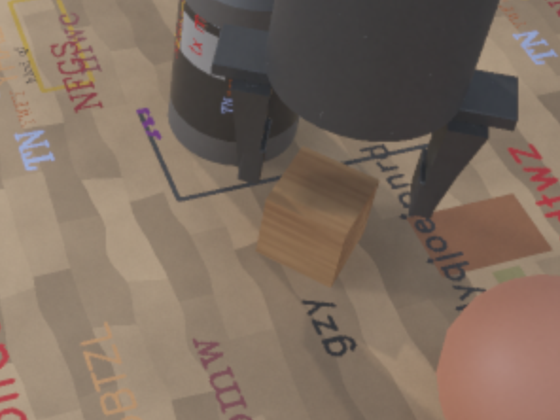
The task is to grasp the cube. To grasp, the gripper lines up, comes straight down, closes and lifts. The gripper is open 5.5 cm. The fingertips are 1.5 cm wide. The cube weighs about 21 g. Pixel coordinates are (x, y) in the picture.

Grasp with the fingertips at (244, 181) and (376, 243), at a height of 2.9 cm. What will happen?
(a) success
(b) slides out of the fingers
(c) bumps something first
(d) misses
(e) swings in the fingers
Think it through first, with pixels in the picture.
Way in: clear.
The fingers overlap it by 0.3 cm from their tips.
Width at the pads: 3.2 cm
Once gripped, the pads press on it head-on.
Weight: about 21 g
Center of mass: (316, 216), 1.1 cm horizontally from the middle of where it's gripped
The pads can hold that.
Answer: a
